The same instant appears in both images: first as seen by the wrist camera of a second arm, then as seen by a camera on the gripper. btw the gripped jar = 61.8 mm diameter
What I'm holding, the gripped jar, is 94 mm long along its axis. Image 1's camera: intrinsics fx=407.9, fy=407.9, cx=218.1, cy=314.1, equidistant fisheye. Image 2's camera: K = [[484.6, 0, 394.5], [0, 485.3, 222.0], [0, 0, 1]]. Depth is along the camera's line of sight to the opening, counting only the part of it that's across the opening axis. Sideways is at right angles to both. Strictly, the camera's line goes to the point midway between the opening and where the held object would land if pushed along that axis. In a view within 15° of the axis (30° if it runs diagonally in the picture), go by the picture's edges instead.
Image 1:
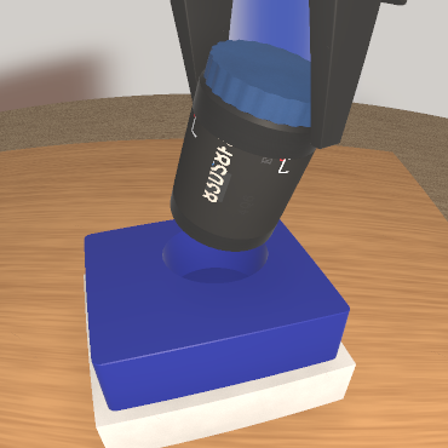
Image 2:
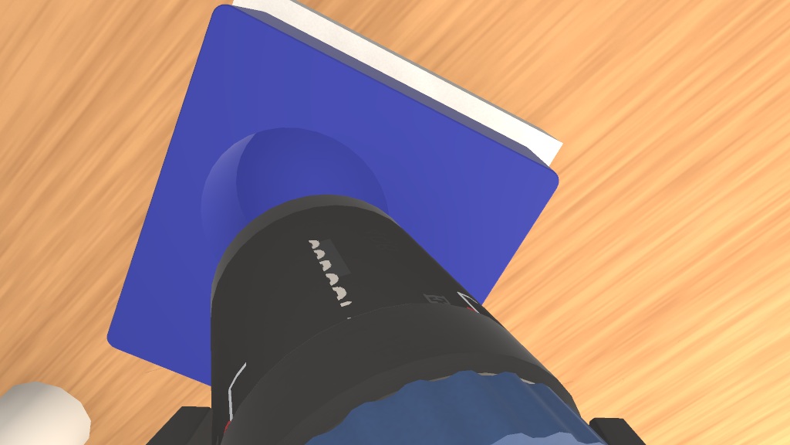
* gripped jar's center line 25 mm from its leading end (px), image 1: x=234, y=180
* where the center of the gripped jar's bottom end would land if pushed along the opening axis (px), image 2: x=336, y=241
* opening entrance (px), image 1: x=215, y=250
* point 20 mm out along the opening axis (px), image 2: x=282, y=243
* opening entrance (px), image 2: x=295, y=222

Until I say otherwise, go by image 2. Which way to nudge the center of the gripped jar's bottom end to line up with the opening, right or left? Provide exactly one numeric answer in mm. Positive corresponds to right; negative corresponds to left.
-17

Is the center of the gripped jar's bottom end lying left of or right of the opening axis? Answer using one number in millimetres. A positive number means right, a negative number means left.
+17
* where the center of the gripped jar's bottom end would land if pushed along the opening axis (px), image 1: x=222, y=265
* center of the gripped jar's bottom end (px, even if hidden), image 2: x=319, y=290
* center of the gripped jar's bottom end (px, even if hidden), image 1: x=222, y=212
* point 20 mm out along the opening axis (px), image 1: x=214, y=224

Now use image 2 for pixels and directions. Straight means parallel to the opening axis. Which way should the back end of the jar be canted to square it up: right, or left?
It should be canted left.

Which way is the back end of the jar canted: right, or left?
It's canted right.
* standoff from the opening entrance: 38 mm
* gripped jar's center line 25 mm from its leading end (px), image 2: x=339, y=335

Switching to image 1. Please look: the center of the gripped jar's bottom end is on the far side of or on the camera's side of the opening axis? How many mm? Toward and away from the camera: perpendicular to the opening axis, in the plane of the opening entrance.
16 mm to the camera's side

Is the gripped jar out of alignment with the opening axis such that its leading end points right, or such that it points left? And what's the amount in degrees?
14° left

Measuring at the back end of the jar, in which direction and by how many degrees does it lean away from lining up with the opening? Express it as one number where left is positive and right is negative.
-14°
